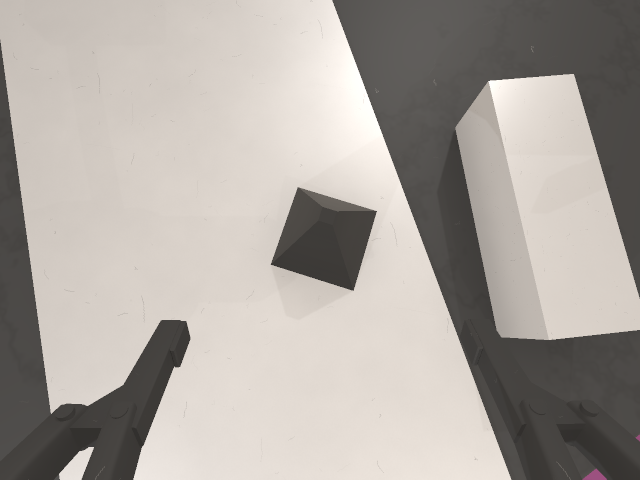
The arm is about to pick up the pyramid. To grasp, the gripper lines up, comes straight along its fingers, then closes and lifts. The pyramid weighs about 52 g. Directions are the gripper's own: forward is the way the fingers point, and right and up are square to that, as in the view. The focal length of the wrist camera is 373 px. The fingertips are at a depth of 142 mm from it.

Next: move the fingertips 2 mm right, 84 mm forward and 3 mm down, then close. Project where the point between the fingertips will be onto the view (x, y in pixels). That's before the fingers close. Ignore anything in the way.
(325, 225)

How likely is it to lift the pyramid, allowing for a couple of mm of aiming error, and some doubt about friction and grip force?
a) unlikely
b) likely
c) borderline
c
